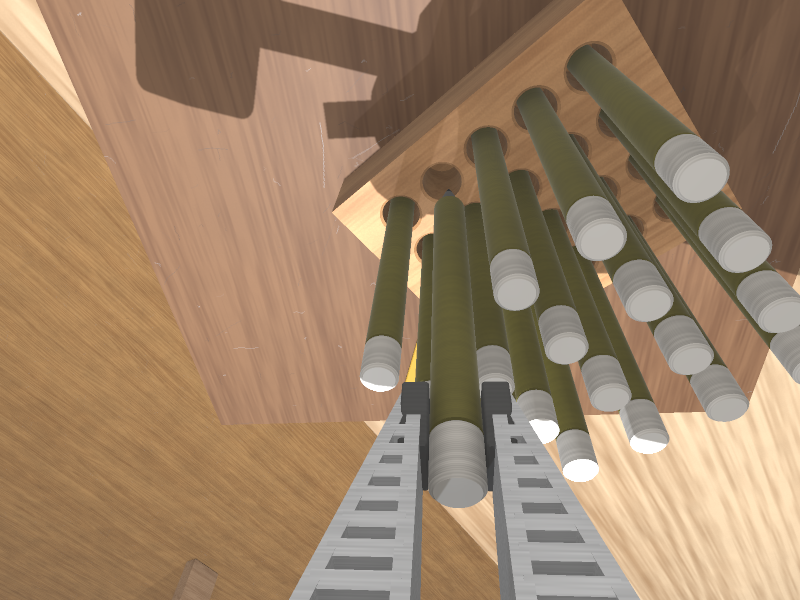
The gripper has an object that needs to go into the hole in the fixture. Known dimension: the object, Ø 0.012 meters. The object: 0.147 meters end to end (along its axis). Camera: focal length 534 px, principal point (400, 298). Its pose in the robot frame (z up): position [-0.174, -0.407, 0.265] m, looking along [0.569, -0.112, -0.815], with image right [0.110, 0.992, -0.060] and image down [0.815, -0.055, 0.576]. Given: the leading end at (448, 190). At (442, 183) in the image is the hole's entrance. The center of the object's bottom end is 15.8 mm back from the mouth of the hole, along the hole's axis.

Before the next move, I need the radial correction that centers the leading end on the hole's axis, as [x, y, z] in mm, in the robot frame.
[3.3, -2.9, 0.0]

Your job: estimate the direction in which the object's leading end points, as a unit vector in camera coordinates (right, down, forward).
[0.06, -0.58, 0.81]

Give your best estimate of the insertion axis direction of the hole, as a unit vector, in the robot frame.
[0.00, 0.00, -1.00]

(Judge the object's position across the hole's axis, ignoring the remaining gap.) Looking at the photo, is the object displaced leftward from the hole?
No

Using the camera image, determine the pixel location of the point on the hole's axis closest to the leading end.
(442, 197)

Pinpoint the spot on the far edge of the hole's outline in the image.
(442, 201)

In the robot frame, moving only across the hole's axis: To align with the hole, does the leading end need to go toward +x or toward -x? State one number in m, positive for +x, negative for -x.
0.003

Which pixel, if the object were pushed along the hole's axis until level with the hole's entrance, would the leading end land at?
(448, 175)

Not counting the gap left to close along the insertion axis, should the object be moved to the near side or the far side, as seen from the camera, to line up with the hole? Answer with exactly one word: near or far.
far

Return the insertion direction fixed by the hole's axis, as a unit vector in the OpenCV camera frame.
[0.06, -0.58, 0.81]

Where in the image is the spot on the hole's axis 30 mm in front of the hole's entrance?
(442, 212)

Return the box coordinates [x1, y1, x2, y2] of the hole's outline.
[422, 164, 461, 201]
